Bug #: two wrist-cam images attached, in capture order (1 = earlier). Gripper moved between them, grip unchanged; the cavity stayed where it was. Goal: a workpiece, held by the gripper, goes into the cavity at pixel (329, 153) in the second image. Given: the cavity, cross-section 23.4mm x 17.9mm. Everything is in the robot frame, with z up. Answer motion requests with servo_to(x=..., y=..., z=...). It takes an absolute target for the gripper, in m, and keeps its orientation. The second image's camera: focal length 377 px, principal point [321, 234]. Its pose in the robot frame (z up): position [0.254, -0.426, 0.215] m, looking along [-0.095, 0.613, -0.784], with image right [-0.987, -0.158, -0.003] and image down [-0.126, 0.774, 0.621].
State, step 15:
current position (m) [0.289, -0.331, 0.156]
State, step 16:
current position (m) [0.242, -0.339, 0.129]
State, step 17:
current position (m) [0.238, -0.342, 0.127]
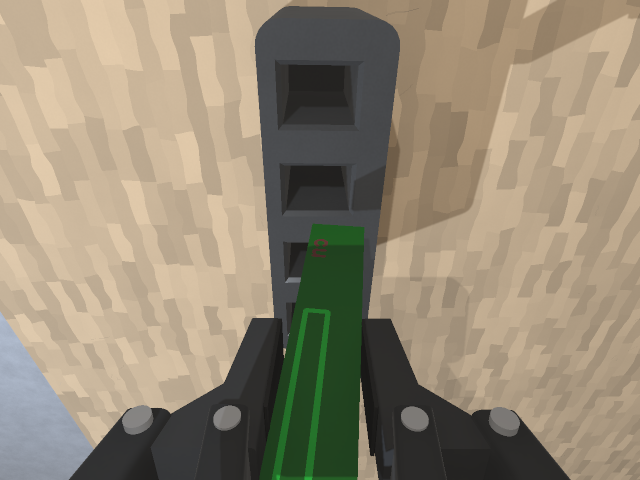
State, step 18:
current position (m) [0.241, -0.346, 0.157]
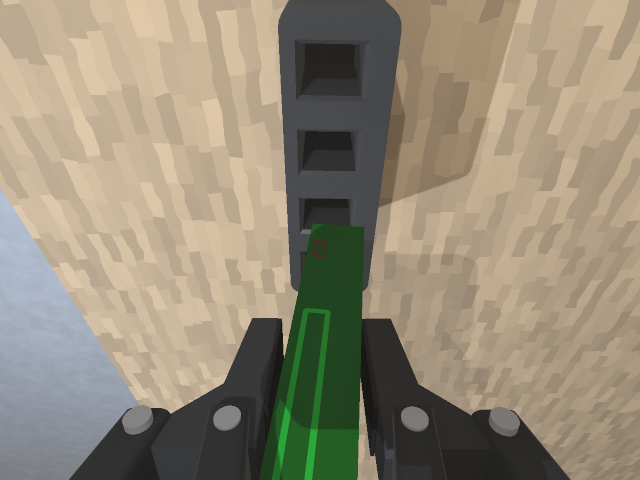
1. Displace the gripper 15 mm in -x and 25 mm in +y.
servo_to(x=0.226, y=-0.321, z=0.157)
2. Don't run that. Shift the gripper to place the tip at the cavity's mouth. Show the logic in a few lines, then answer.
Now at [0.241, -0.346, 0.157]
Move by [0.004, -0.009, -0.044]
x: 0.241 + 0.004 = 0.245
y: -0.346 - 0.009 = -0.355
z: 0.157 - 0.044 = 0.113
Answer: servo_to(x=0.245, y=-0.355, z=0.113)
